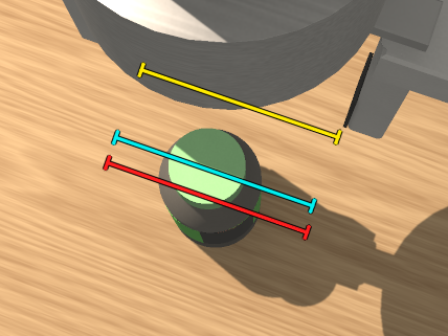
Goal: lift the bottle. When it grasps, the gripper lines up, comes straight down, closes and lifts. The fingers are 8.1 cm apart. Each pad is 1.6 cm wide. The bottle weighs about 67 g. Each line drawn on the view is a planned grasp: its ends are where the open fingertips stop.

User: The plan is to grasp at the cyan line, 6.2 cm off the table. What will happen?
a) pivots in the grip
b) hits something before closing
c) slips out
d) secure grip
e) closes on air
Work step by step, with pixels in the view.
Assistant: Open fingertips: (115, 137) and (312, 205)
Way in: clear.
The fingers overlap it by 2.5 cm from their tips.
Width at the pads: 3.7 cm
Once gripped, the pads press on it about 30° from head-on.
Weight: about 67 g
Center of mass: (212, 188), 0.3 cm horizontally from the middle of where it's gripped
The pads can hold that.
Answer: d
